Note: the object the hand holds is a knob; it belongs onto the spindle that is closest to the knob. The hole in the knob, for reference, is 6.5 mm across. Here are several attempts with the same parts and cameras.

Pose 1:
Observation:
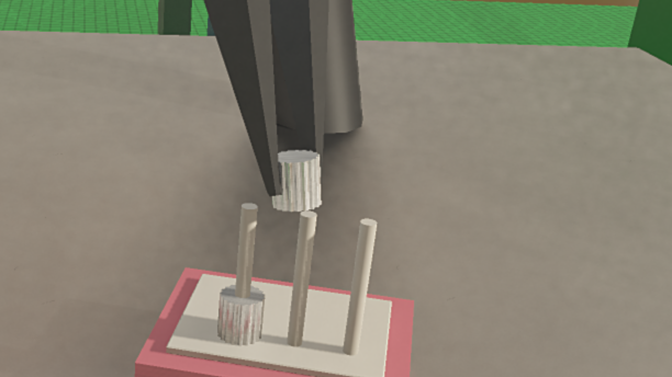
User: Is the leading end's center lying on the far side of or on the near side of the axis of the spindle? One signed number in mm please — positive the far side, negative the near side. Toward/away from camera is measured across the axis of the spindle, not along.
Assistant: 0
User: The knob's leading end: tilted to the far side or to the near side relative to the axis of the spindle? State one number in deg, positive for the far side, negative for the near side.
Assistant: -4.9
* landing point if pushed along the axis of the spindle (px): (295, 212)
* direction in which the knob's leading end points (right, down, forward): [0.07, 0.92, 0.38]

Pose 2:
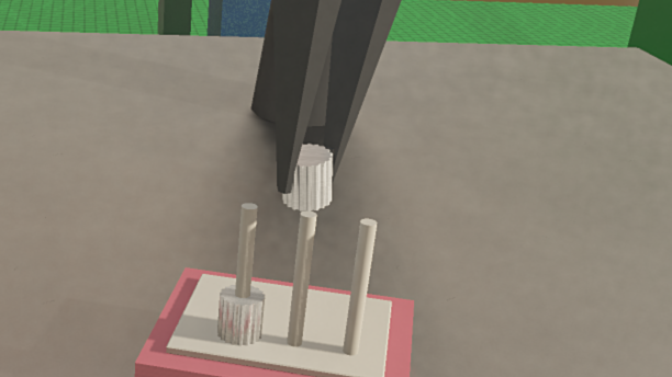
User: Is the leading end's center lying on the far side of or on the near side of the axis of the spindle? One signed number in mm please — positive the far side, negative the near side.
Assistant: 1
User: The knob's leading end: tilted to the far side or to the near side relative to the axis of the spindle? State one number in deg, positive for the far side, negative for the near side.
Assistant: 7.5
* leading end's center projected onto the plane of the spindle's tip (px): (305, 212)
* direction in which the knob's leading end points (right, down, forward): [0.05, 0.82, 0.57]

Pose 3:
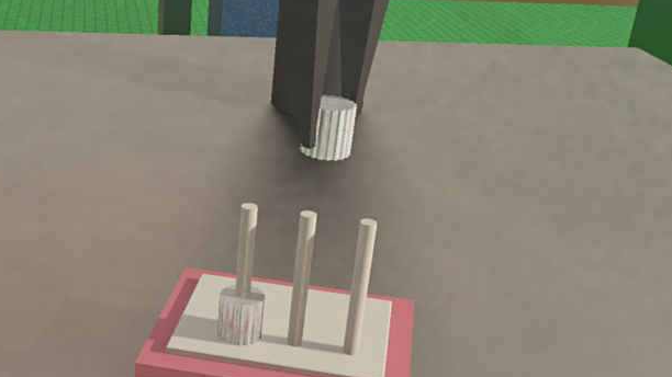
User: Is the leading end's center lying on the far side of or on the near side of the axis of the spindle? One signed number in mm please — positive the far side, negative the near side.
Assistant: 4
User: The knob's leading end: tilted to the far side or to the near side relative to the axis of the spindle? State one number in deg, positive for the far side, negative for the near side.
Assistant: 0.6
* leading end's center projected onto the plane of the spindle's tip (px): (318, 211)
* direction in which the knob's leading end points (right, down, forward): [-0.06, 0.87, 0.48]
